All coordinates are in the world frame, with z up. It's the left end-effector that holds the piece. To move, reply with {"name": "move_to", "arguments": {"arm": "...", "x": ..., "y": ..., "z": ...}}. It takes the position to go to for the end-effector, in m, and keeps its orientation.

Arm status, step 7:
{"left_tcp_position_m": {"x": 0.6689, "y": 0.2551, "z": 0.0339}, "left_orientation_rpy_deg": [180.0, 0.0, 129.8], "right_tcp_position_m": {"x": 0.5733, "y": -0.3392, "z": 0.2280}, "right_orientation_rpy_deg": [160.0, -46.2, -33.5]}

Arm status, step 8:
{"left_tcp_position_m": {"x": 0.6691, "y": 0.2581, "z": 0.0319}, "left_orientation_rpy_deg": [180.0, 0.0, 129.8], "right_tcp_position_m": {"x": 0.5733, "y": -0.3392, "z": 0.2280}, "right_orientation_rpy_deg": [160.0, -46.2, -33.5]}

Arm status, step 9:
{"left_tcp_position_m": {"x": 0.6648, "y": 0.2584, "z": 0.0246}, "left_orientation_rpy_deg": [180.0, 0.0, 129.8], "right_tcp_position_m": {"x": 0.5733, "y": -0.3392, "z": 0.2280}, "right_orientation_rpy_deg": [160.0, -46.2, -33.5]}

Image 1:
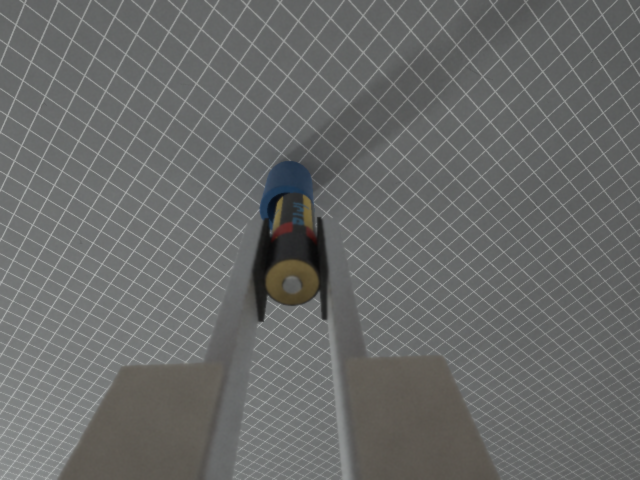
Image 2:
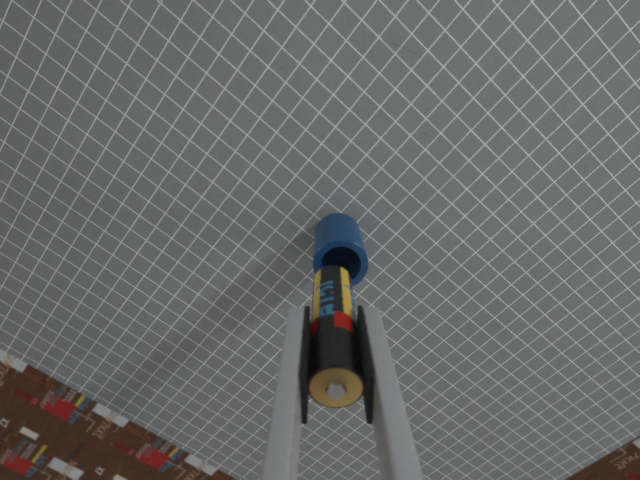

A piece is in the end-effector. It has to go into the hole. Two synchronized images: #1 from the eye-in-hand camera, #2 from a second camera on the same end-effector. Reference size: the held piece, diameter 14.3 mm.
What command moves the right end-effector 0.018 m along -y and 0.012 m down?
{"name": "move_to", "arguments": {"arm": "right", "x": 0.5733, "y": -0.3572, "z": 0.2160}}
